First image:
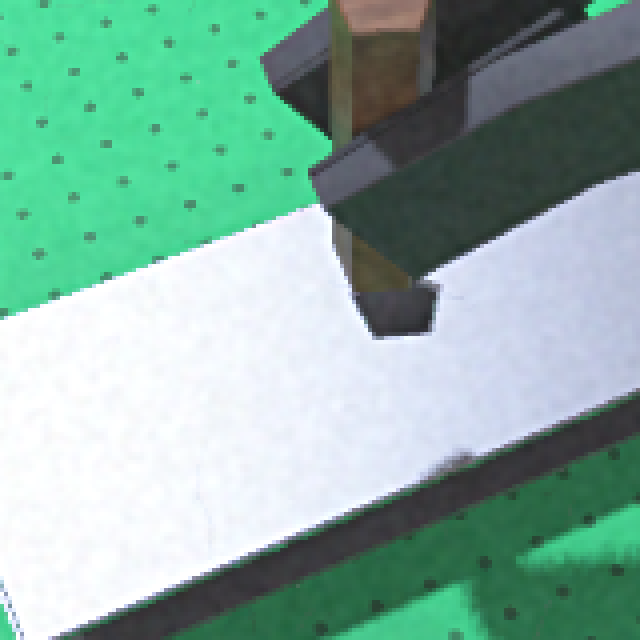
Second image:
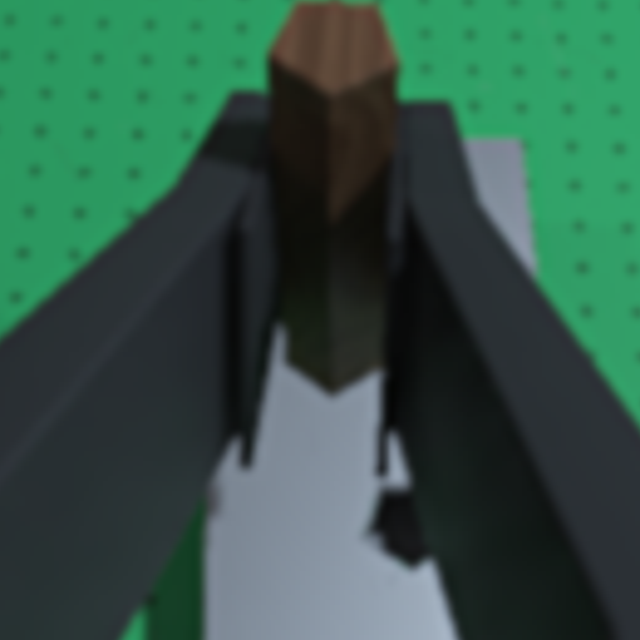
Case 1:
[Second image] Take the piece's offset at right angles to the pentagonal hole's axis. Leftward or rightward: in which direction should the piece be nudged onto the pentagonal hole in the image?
Rightward
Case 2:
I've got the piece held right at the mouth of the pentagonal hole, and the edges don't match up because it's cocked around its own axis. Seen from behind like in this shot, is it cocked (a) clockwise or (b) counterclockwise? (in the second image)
a
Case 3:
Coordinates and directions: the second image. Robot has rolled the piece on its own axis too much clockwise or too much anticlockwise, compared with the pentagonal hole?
clockwise
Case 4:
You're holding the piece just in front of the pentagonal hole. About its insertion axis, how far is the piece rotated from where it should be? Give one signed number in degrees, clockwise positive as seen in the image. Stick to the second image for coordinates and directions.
+5°
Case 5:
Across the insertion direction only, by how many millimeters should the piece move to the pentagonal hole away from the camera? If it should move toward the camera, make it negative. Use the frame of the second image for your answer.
-6.9 mm
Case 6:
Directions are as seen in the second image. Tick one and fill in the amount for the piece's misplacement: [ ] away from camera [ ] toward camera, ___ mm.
Away from camera, 6.9 mm
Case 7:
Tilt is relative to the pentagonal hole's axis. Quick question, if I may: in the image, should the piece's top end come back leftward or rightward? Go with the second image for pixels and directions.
It should come back 2° rightward.
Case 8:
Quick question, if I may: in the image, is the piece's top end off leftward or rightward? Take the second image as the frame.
It is off 2° leftward.
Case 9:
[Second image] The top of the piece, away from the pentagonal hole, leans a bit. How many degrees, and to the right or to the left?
2° to the left
